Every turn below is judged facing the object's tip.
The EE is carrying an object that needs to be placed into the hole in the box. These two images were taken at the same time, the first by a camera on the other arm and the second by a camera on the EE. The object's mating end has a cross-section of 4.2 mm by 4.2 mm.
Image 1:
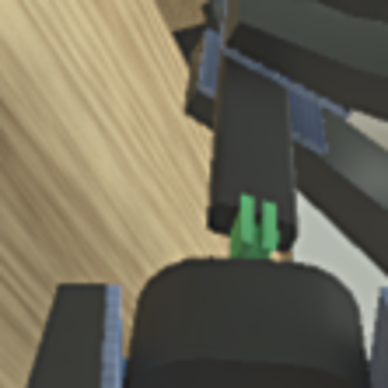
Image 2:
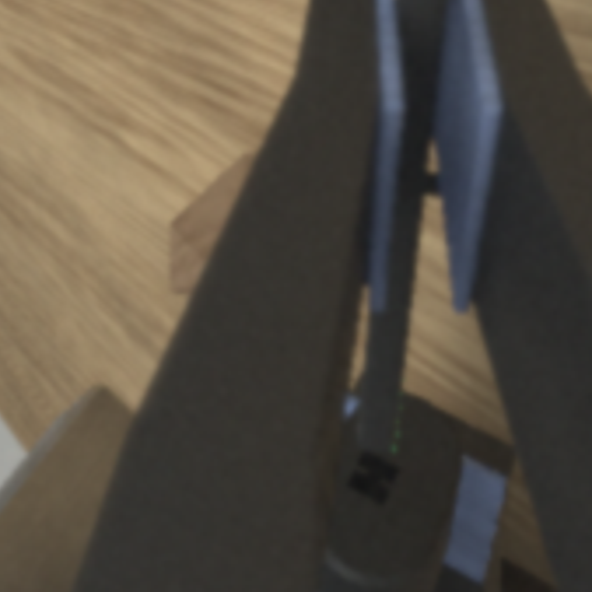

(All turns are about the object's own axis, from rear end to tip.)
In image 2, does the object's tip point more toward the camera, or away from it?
Away
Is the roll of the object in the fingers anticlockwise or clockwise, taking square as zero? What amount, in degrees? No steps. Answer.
11.0 degrees anticlockwise
